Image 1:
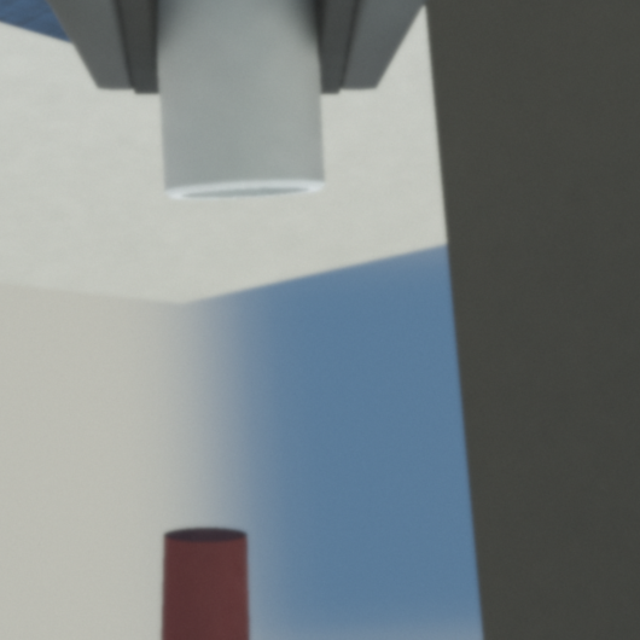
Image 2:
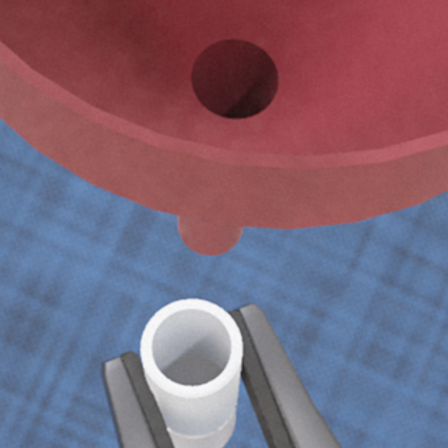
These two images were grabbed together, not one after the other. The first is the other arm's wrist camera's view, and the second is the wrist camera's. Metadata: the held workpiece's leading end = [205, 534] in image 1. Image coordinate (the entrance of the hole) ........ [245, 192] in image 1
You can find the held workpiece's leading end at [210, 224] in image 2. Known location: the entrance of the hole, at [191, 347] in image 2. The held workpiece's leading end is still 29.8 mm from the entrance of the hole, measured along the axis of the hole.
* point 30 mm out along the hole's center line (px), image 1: [262, 546]
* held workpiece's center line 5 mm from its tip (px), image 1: [205, 590]
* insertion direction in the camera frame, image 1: [-0.05, -1.00, -0.02]
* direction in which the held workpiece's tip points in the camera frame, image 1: [0.00, -1.00, 0.00]
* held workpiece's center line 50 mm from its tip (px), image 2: [245, 15]
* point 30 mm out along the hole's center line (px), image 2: [188, 281]
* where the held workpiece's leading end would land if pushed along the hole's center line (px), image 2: [210, 298]
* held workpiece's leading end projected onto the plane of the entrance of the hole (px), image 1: [188, 199]
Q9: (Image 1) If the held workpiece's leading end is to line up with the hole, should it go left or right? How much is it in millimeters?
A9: right, 5 mm
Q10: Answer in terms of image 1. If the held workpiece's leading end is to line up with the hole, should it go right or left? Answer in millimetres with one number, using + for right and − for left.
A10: +5
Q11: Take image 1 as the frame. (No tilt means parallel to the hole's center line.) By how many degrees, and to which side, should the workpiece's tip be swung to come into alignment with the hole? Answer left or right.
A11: 3 degrees, left
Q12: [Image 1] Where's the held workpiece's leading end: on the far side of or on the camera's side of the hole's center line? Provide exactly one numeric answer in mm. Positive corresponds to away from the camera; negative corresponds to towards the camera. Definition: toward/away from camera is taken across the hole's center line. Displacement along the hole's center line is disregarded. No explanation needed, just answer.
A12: +5
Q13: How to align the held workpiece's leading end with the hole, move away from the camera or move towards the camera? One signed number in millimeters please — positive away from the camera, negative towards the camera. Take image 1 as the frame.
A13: -5
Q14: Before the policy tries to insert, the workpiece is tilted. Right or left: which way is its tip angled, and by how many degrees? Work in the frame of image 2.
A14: Left, 3 degrees
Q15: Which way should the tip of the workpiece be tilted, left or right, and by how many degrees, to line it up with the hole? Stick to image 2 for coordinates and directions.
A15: Right, 3 degrees
